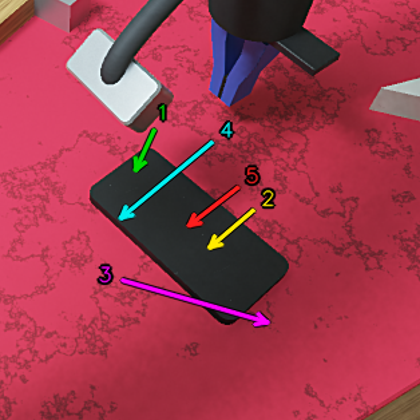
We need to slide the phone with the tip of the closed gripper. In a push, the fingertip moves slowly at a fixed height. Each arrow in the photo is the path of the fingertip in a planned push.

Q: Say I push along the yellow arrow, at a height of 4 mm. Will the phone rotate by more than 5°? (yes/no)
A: yes
